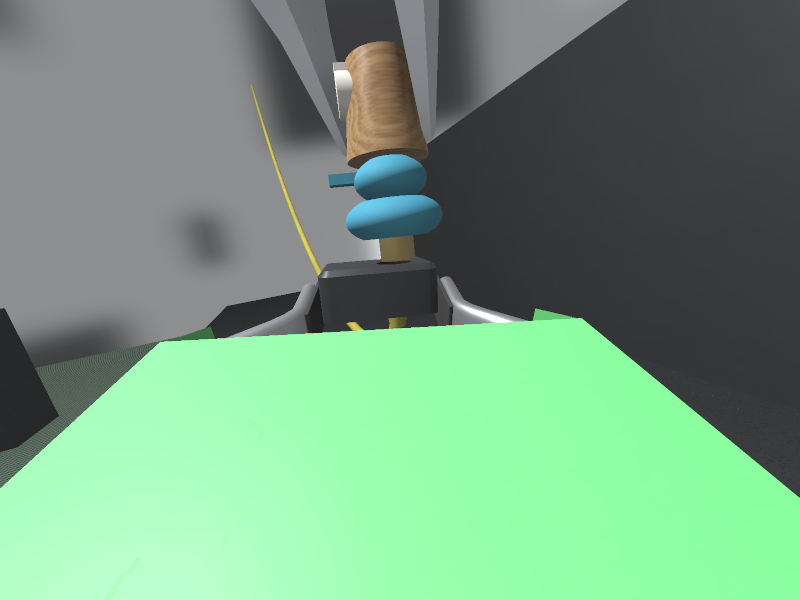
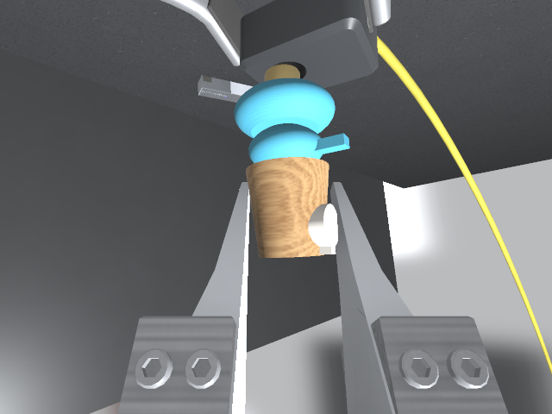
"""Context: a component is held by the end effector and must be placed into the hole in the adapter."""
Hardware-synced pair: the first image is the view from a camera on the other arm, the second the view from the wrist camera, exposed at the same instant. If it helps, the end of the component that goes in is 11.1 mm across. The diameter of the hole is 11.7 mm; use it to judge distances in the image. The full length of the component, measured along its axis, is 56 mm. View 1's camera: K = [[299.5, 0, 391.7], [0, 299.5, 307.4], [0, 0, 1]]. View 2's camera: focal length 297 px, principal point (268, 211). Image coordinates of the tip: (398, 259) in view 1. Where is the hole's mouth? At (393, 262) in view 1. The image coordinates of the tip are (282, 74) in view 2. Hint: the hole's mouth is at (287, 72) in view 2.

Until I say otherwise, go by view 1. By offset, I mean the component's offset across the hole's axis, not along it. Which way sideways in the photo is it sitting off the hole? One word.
right

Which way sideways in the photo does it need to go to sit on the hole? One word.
left

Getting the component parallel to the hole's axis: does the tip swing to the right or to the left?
left

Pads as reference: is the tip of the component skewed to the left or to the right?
right

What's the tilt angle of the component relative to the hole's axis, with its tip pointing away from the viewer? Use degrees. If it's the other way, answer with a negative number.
-1

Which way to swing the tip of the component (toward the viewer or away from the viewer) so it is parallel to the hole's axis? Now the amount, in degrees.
1 degree away

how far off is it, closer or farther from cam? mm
closer, 1.3 mm

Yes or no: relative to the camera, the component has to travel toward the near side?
No
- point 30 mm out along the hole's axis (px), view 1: (387, 164)
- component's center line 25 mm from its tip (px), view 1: (389, 178)
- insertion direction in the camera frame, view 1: [0.07, 0.96, 0.26]
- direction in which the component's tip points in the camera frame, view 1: [0.11, 0.96, 0.24]
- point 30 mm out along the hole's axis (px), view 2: (288, 166)
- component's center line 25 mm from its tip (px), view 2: (286, 152)
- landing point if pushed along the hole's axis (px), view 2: (282, 71)
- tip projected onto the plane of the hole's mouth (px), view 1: (398, 262)

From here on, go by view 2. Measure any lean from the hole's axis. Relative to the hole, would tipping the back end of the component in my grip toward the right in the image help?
No

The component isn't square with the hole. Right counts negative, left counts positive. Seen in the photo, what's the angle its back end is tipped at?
-3°
